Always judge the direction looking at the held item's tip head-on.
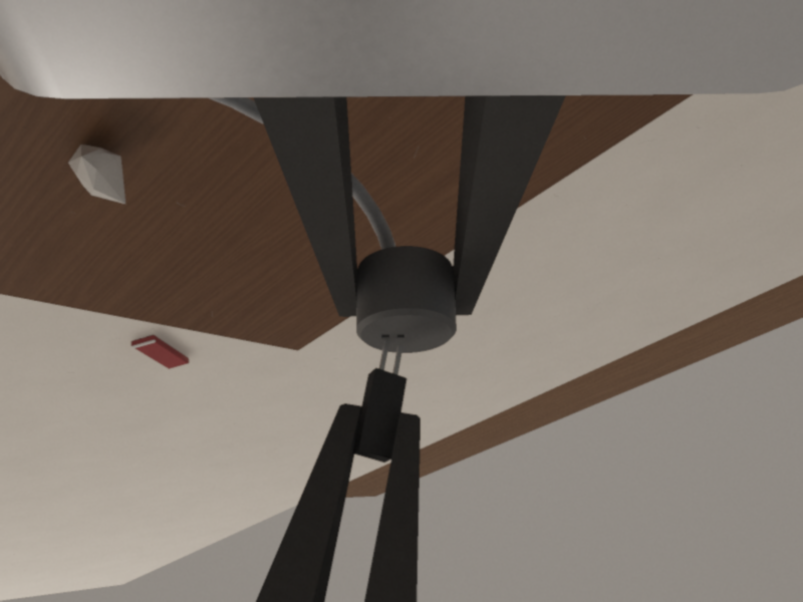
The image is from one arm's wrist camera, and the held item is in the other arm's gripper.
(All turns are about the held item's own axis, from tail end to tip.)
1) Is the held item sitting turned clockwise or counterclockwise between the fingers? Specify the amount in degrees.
23° counterclockwise
